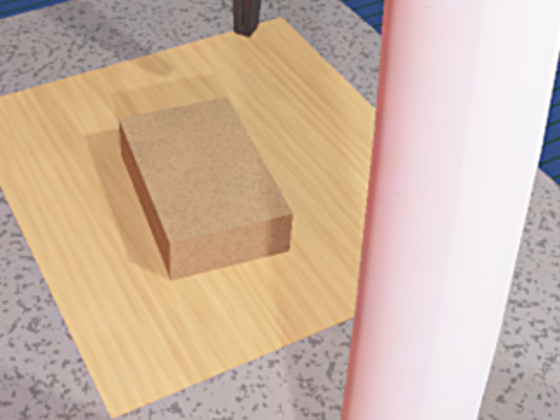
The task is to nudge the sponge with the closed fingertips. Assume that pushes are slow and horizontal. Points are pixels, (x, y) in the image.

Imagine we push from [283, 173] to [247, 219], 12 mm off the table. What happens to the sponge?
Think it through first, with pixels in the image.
In the image, it goes mostly down.
The center of mass is at [200, 182].
The push's line passes right of the center of mass.
Pushing down, right of the center of mass, turns it clockwise.
Answer: It slides, and turns clockwise by about 25° (seen from above).
